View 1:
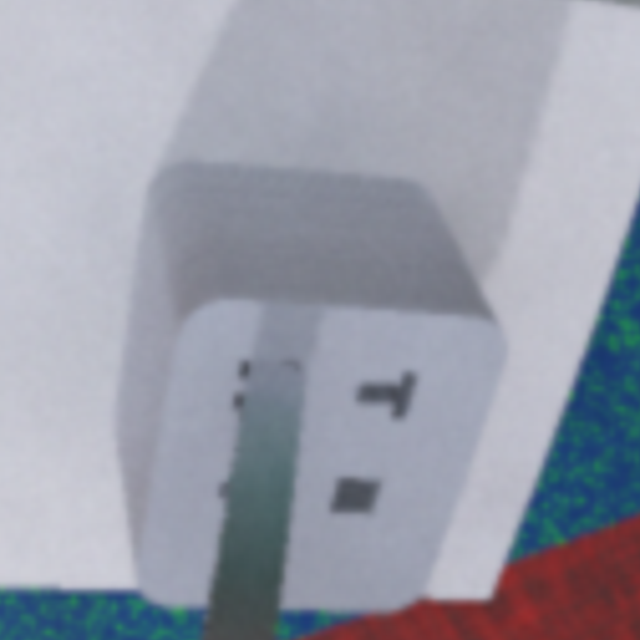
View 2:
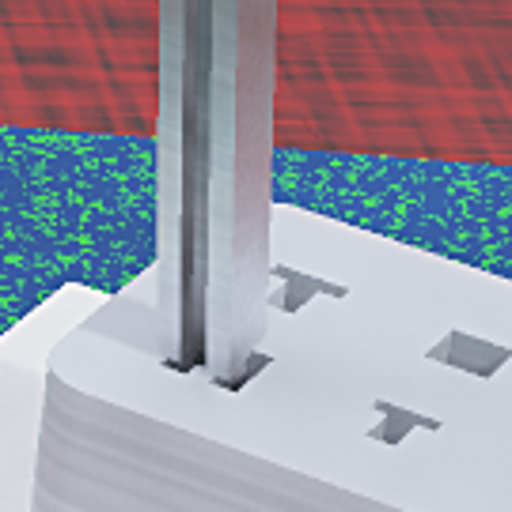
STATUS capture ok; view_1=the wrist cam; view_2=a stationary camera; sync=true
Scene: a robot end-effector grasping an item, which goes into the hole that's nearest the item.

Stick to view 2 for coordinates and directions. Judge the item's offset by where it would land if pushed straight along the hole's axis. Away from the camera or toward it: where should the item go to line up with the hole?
Toward it
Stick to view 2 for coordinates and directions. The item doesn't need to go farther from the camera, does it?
No, it doesn't.
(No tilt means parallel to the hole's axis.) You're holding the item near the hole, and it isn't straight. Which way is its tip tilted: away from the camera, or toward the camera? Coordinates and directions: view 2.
away
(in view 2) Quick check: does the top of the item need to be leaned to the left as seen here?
No.
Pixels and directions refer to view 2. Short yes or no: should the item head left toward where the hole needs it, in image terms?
No
